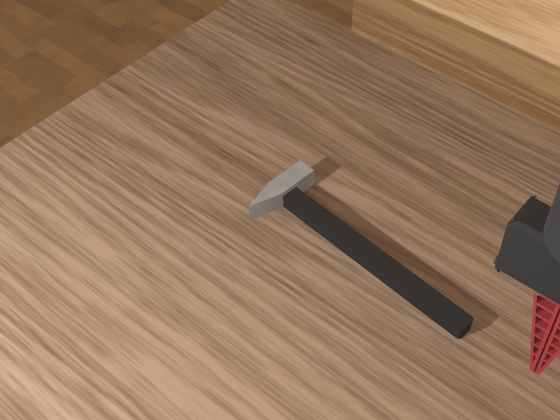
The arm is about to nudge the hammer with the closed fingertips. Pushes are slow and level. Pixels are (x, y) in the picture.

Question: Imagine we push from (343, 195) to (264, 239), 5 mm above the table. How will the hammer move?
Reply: It slides, and turns clockwise by about 65° (seen from above).
